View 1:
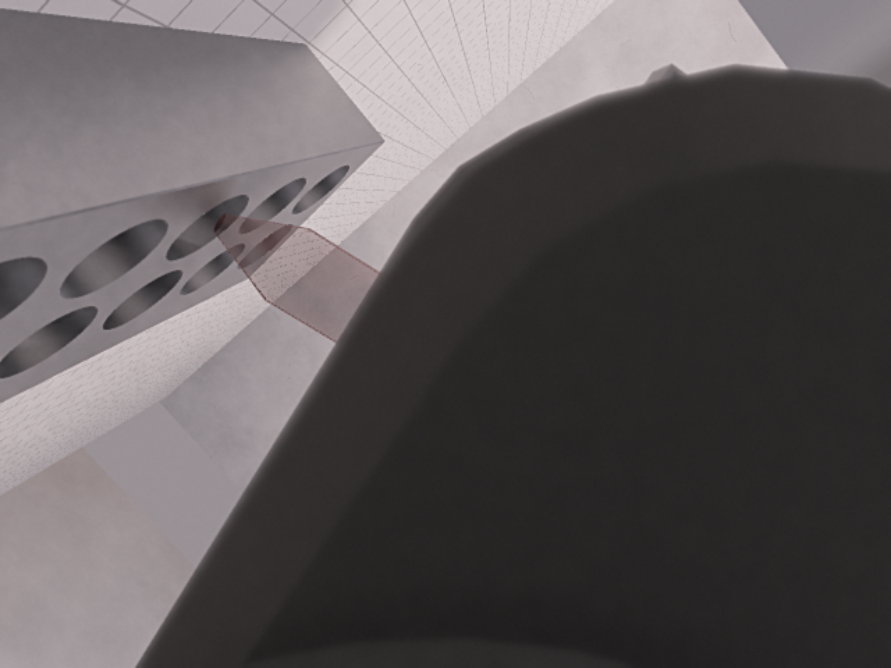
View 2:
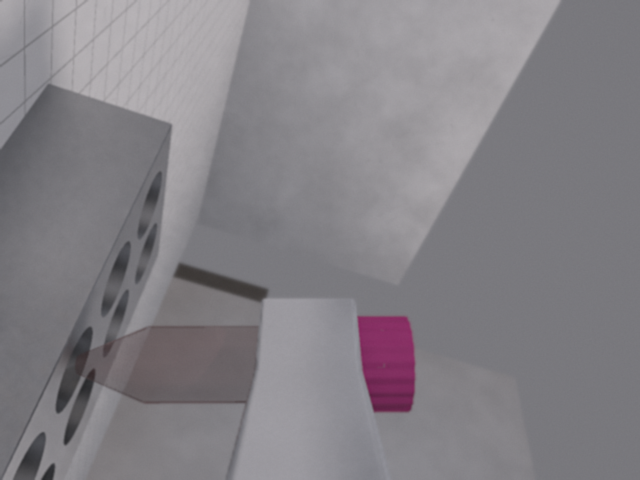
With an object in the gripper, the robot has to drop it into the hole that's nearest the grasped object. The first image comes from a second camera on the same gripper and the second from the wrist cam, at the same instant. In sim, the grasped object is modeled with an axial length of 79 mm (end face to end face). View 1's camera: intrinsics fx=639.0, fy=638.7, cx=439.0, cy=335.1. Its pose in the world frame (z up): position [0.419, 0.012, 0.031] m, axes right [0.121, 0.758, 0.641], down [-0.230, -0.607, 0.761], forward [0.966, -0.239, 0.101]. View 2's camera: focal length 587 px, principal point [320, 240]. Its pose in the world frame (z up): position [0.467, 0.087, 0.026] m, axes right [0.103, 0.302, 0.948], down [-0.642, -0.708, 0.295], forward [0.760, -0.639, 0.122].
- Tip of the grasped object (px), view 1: [219, 222]
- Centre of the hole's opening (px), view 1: [208, 228]
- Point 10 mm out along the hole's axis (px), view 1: [240, 264]
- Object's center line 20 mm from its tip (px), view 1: [302, 273]
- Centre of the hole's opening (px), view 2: [75, 369]
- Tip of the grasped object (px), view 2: [78, 364]
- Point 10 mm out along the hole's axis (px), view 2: [116, 380]
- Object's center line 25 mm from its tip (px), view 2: [183, 364]
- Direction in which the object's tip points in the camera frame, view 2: [-1.00, 0.00, -0.02]
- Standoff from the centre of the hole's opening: 0.9 mm
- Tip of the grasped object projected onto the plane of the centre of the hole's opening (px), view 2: [75, 363]
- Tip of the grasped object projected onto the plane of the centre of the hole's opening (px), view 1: [216, 219]

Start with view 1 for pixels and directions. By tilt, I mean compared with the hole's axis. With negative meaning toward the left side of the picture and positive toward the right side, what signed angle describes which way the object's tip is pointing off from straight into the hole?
-18°

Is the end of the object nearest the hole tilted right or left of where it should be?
left
